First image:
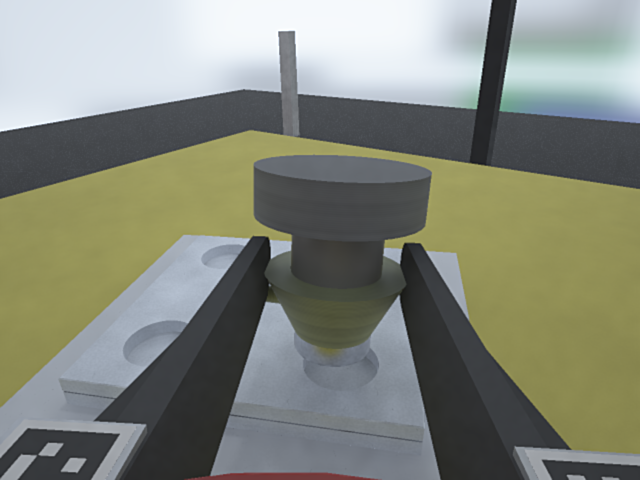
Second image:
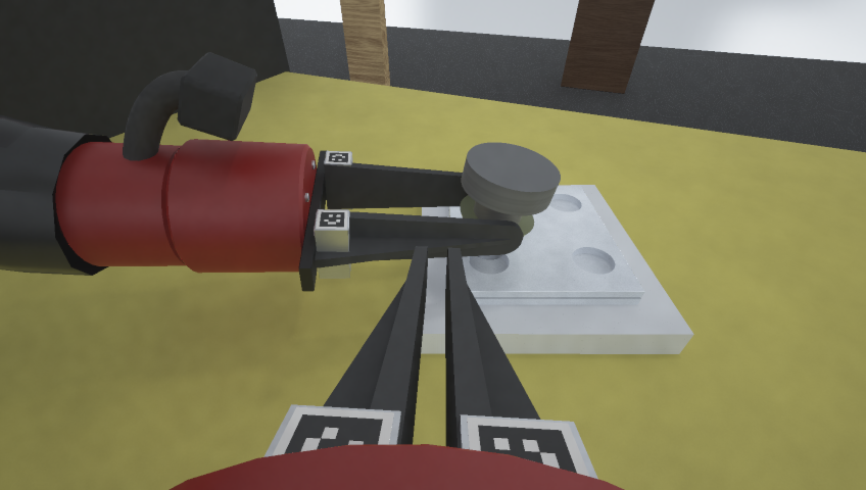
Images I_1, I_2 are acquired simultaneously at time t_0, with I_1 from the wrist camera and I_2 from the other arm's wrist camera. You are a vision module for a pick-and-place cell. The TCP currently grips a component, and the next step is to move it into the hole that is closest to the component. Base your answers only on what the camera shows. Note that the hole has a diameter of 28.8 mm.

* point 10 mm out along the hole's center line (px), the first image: (340, 341)
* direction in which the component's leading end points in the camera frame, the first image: [-0.04, 0.95, 0.31]
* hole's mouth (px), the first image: (340, 362)
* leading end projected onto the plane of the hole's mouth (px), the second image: (484, 257)
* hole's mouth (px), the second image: (488, 260)
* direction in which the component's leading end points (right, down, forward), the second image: [-0.14, 0.73, 0.66]
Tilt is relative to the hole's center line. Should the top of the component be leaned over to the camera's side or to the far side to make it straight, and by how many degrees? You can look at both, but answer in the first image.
To the camera's side, 8 degrees.
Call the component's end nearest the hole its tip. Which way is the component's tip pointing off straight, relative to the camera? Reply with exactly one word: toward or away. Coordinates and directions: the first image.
toward
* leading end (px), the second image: (485, 246)
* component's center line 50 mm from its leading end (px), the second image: (506, 186)
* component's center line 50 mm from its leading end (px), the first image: (339, 212)
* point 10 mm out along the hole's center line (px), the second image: (490, 249)
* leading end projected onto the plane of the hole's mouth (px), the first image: (331, 366)
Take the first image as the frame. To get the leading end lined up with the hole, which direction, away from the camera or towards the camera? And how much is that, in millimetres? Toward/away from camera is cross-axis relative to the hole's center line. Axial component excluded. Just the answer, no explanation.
away, 2.5 mm
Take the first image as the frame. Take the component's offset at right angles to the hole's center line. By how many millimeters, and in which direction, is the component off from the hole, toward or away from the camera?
2.5 mm toward the camera
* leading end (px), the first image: (331, 345)
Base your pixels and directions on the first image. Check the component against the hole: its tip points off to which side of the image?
Left
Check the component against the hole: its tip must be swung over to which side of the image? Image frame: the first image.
Right
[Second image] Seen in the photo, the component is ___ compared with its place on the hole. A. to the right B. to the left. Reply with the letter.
B
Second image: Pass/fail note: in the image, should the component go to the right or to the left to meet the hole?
To the right
